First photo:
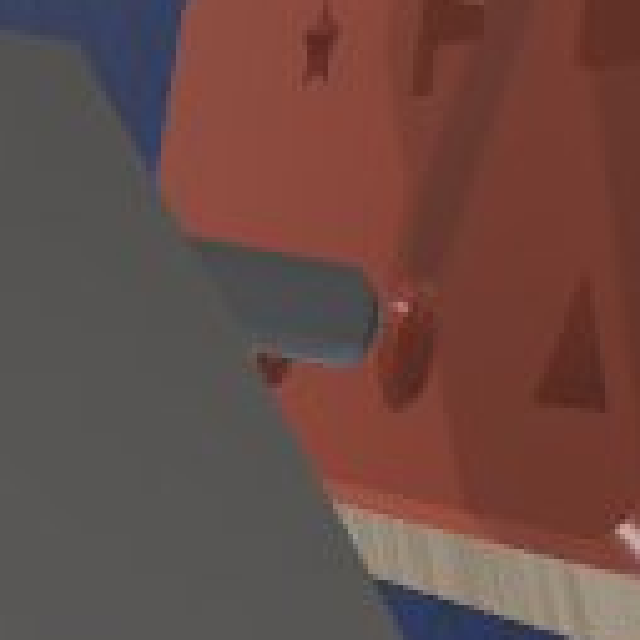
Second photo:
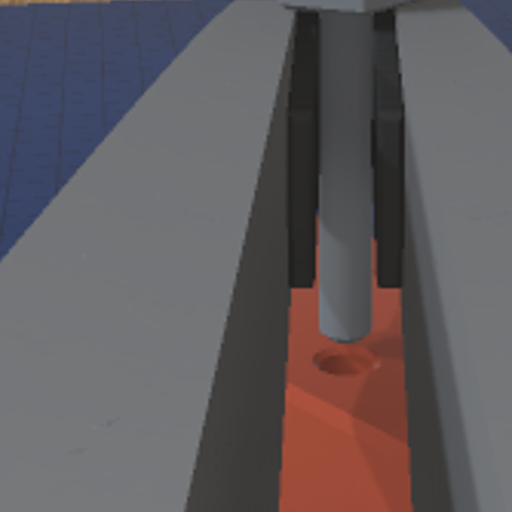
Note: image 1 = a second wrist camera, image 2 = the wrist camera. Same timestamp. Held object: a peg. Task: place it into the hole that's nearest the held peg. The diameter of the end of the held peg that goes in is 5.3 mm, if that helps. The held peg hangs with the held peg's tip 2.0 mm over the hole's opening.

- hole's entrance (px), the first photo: (407, 344)
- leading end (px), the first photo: (362, 318)
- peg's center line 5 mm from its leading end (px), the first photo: (271, 301)
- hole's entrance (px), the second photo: (346, 360)
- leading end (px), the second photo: (345, 335)
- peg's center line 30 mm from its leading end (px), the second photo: (345, 49)
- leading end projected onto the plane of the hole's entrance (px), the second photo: (345, 354)
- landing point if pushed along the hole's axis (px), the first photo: (400, 326)

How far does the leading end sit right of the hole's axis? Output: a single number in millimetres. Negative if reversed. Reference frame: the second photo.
0

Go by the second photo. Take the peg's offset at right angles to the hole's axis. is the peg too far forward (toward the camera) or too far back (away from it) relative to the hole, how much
too far back, 1 mm

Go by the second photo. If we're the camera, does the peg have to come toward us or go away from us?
toward us

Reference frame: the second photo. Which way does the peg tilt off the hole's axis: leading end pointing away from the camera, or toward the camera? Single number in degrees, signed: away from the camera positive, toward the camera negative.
3

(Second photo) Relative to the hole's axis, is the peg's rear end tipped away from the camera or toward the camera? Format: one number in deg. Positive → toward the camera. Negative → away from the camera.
3

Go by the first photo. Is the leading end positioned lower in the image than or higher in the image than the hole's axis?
higher
